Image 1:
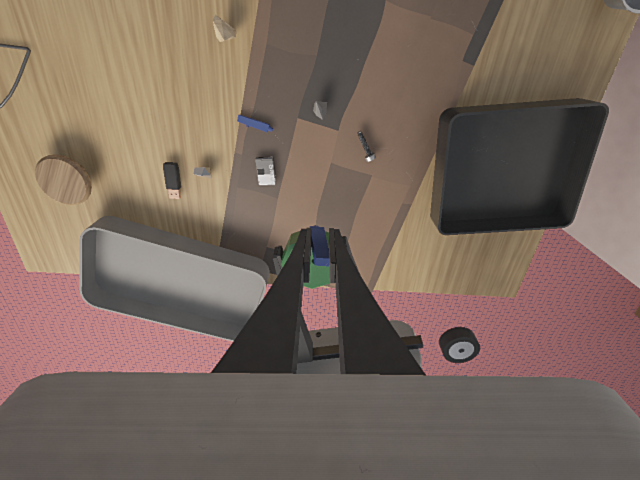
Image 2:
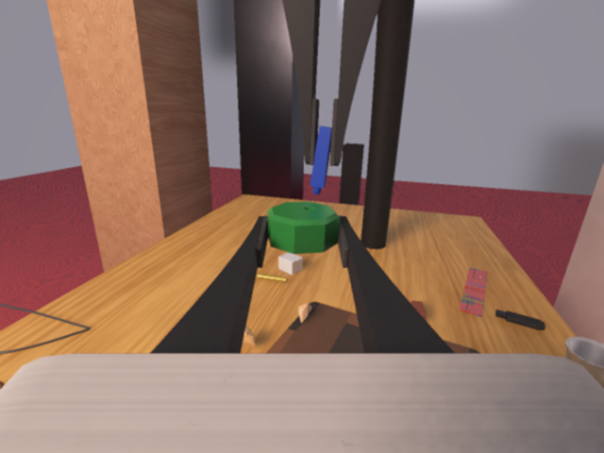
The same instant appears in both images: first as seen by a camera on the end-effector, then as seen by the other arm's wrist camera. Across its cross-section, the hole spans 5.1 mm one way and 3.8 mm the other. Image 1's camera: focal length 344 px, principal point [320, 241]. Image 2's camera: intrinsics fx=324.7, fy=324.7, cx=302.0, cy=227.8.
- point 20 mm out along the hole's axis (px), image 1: [315, 281]

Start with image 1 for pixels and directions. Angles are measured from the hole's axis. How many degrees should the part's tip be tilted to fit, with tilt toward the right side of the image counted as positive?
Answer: 6°

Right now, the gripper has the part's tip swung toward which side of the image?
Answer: Left

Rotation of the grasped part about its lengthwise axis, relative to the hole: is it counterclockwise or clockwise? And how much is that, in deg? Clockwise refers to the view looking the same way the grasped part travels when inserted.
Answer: Can't tell exactly from this view: probably between 16° clockwise and 19° counterclockwise. A closer look or another angle would help.
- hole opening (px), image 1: [316, 261]
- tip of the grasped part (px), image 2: [316, 194]
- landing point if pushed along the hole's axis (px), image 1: [315, 225]
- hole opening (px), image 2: [309, 208]
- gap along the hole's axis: 1.6 mm
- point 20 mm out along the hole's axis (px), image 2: [310, 169]

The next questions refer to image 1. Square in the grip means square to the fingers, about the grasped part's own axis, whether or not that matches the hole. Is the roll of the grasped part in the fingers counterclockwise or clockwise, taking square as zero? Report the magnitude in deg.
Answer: Unclear from this view: somewhere between 14° clockwise and 21° counterclockwise. A closer look or another angle would help.

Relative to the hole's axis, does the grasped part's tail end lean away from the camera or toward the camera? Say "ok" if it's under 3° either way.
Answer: ok
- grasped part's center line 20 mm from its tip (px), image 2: [321, 159]
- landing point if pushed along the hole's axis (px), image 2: [316, 196]

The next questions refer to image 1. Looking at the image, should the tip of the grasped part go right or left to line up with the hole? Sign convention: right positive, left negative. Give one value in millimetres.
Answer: 0.9

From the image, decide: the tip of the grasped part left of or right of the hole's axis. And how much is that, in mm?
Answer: 0.9 mm left

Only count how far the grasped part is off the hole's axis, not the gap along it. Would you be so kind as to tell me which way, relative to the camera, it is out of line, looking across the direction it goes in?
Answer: Toward the camera
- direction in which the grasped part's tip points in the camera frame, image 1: [-0.10, -0.47, 0.88]
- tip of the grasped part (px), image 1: [315, 226]
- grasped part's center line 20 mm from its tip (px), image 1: [319, 244]

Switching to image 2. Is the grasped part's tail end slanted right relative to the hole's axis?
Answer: yes

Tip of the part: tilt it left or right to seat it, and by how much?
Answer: Right by 6°

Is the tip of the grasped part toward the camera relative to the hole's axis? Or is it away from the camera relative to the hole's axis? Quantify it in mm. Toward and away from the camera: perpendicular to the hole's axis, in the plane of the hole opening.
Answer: 23.4 mm away

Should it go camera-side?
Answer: Yes.
